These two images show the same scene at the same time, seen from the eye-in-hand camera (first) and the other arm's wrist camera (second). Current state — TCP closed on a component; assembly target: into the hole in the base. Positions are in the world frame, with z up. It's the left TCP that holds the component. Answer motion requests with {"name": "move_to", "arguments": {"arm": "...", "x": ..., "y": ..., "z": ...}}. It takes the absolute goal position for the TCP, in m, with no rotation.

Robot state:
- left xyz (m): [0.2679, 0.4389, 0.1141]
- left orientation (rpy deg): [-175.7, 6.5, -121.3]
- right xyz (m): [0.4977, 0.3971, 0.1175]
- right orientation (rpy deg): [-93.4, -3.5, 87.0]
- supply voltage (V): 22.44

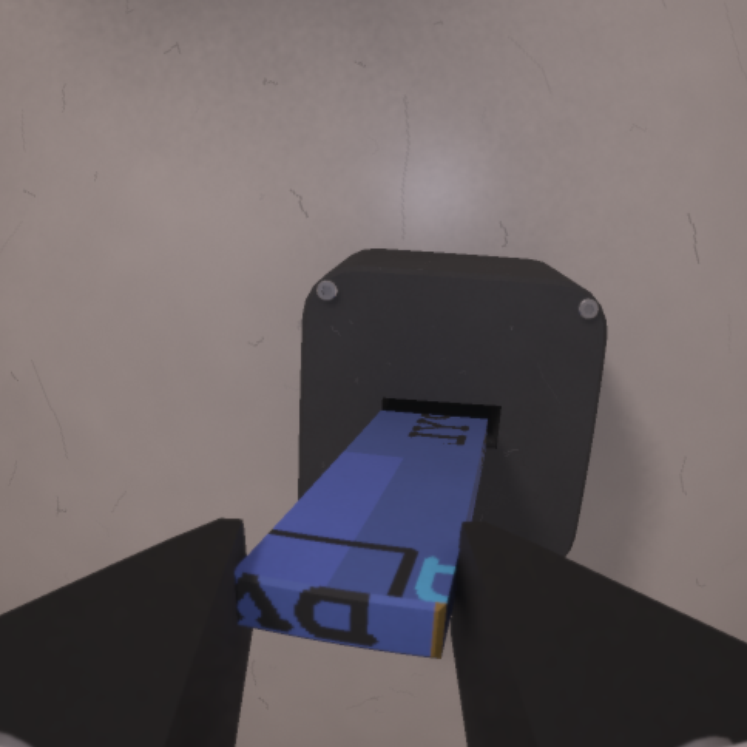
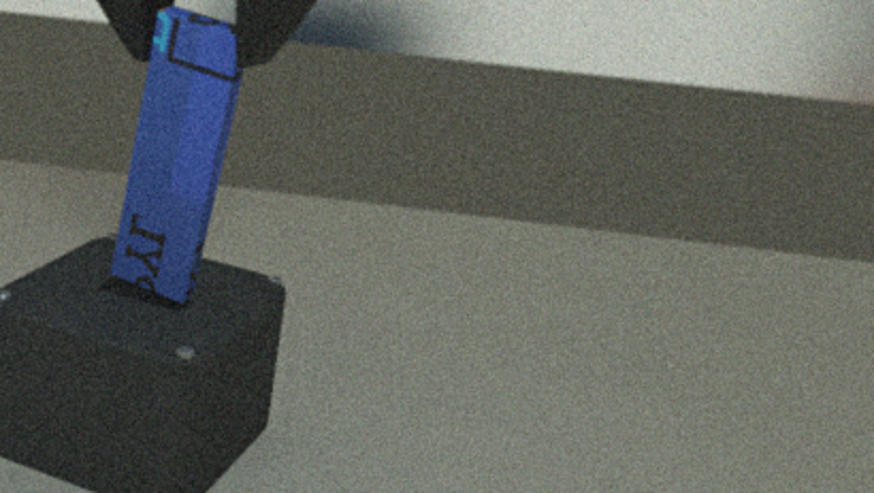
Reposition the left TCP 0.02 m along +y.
{"name": "move_to", "arguments": {"arm": "left", "x": 0.2679, "y": 0.4589, "z": 0.1141}}
